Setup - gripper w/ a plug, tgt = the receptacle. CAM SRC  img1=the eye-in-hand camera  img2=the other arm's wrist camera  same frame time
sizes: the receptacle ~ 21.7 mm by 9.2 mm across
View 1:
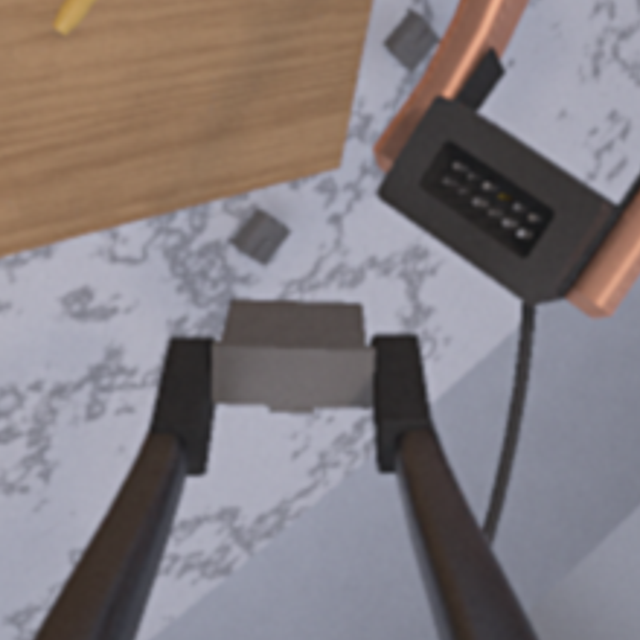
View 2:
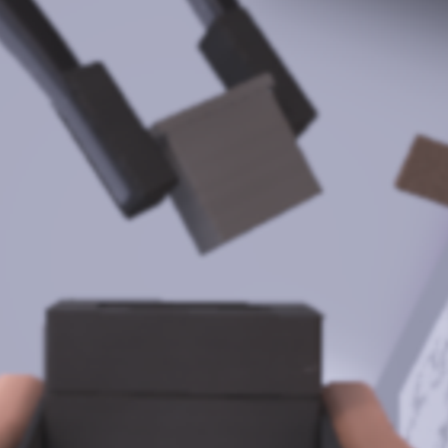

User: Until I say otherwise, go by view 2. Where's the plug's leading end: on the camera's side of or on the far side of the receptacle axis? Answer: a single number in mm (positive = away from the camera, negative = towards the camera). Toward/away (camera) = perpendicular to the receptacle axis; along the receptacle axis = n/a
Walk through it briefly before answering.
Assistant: View 2: leading end at [263, 224], receptacle at [184, 306]
View 1: leading end at [295, 324], receptacle at [486, 198]
Let g be the gap along the axis, d the offset away from view 2's camera, and s the offset to the right in view 2
s ≈ 10.6 mm
In view 2 it looks 12.9 mm out along the axis: 1.0 g + 0.08 d = 12.9
In view 1 it looks 25.6 mm across the axis (down is positive): 0.91 d - 0.41 s = 25.6
Solving: g = 10.3 mm, d = 32.9 mm
So: +32.9
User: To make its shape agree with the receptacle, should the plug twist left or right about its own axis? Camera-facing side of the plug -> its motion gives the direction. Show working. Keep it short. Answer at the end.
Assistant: Across its leading end, its midline runs from [211, 251] to [311, 198]
Matched to the receptacle, that would run from [203, 256] to [322, 192]
So it's rolled about 29° right
So: Left
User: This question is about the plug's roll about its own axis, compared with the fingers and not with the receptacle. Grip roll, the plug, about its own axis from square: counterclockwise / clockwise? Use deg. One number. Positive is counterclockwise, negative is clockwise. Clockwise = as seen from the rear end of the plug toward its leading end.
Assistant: -3
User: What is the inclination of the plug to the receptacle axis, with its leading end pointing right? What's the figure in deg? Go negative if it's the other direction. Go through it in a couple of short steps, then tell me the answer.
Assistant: Leading end at [263, 224]
20 mm back along its center line: [202, 110]
If it were straight, that would be at [265, 94]
The difference has a component of 62.6 px left
At about 6.46 px/mm, that's 62.6 / 6.46 = 9.7 mm
Its rear end leans asin(9.7 / 20) = 29° that way, so its leading end points right
So: +29
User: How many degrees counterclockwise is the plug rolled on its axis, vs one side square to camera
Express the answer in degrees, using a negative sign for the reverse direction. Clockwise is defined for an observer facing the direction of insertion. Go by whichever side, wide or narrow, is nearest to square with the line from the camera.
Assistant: +33
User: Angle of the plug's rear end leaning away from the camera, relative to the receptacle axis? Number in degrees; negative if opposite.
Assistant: +1
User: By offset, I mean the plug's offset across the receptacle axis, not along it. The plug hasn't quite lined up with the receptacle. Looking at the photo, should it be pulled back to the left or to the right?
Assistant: It should be pulled back to the left.
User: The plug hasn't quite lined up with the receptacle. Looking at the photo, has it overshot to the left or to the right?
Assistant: It has overshot to the right.
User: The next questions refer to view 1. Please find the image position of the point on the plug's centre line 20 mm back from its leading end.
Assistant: [292, 376]
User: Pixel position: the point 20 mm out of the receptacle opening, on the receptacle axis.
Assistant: [450, 191]
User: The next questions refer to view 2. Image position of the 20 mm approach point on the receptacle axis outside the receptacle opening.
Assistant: [187, 145]
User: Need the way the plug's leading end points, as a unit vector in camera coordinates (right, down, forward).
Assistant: [0.47, 0.88, -0.01]
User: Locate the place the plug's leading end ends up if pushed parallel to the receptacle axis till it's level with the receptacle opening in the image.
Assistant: [261, 291]
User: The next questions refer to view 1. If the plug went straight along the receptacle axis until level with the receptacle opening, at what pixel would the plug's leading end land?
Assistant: [322, 321]
